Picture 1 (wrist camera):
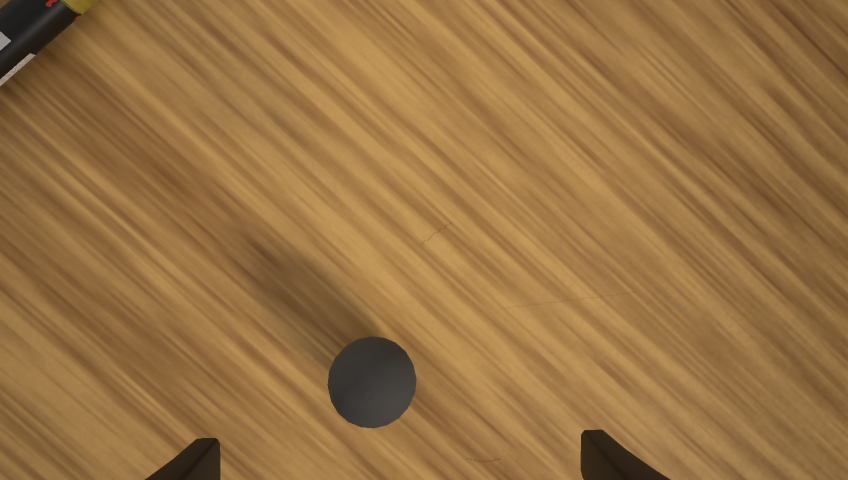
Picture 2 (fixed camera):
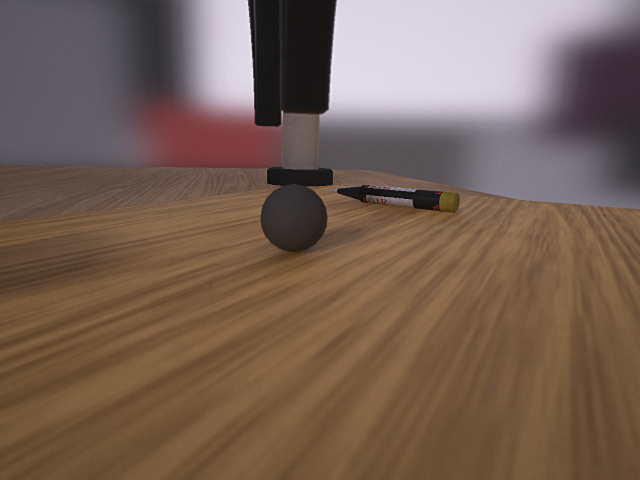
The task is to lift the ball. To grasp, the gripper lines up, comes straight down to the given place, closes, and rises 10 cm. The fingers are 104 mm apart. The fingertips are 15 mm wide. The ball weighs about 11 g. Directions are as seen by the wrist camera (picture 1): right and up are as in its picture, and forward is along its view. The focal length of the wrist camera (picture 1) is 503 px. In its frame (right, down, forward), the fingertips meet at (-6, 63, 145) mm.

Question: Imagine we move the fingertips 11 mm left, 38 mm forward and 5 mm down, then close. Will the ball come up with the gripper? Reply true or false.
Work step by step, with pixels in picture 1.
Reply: Open fingertips: (231, 428) and (517, 422)
Their height above the table: 23 mm
Way in: clear.
The fingers overlap it by 8 mm from their tips.
They meet a corner or a slope.
That's too steep for friction to hold.
Answer: false
